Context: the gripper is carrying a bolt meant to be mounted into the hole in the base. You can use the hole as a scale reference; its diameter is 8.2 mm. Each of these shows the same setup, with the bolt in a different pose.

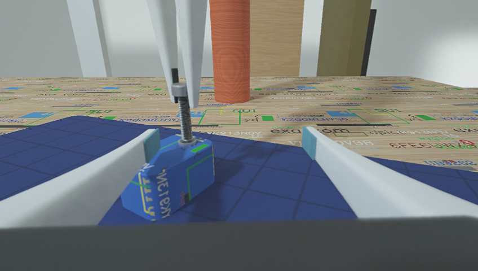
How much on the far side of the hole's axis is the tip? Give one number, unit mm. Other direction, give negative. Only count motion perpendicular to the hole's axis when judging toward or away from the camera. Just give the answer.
0.0

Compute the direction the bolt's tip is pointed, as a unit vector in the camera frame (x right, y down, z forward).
[0.00, 0.94, 0.35]

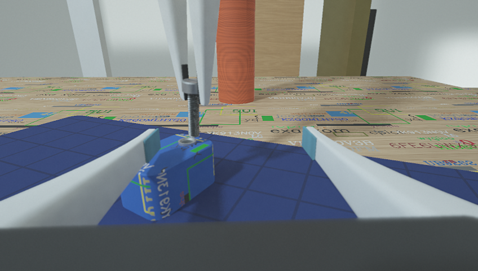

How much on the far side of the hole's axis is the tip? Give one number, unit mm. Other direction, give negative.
-1.8

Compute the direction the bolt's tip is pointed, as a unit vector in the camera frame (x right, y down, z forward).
[-0.07, 0.91, 0.40]

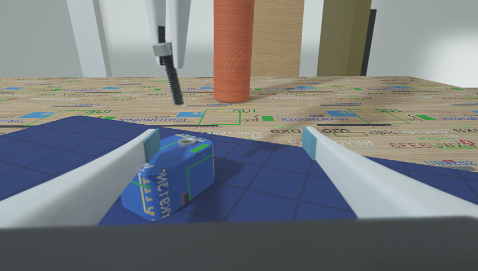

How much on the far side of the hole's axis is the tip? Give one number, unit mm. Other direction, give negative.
-2.2

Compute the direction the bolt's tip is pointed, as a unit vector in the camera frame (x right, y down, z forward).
[0.12, 0.92, 0.38]
